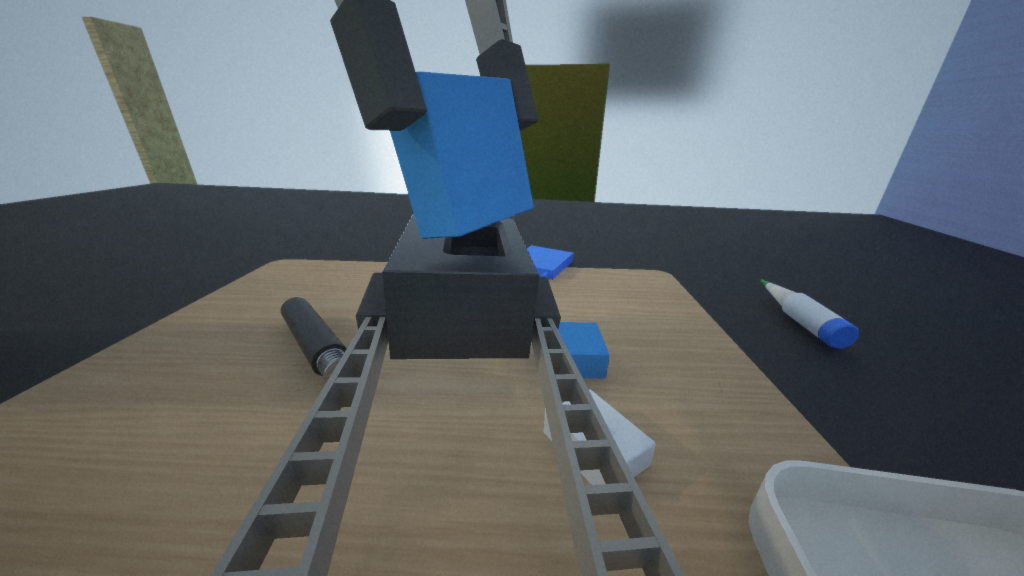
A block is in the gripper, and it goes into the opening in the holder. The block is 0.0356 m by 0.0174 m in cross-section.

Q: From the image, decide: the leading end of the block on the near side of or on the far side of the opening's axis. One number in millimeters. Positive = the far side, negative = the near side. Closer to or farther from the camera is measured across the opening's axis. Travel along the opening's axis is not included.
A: -14.3
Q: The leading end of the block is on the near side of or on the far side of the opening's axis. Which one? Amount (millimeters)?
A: 14.3 mm to the near side
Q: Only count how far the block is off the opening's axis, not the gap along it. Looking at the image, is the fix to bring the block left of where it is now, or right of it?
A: The fix is to bring it left.
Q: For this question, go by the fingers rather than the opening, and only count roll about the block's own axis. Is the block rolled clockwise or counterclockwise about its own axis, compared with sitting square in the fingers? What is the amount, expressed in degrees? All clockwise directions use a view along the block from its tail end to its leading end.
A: 1° clockwise
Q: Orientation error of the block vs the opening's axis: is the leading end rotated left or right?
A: right
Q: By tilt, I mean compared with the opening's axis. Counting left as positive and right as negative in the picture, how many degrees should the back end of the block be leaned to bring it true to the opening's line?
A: -16°
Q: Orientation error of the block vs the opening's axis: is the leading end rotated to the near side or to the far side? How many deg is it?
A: 9° to the near side
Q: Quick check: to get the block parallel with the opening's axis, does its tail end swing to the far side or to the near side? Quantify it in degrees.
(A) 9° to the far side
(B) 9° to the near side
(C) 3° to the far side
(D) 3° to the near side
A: B
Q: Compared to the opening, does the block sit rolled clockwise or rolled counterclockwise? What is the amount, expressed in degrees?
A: 44° clockwise
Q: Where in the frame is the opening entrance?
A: (476, 235)
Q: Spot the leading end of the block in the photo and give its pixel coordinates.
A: (481, 222)
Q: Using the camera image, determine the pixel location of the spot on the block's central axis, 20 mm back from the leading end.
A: (465, 156)
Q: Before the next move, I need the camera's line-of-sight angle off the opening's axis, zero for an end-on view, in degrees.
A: 72
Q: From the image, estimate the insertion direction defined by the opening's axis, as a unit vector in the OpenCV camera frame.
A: [-0.08, 0.90, 0.44]
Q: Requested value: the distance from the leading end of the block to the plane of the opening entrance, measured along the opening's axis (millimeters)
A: 8.8
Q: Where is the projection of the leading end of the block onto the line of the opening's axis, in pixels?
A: (477, 211)
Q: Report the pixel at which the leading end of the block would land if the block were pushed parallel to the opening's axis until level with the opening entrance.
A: (480, 249)
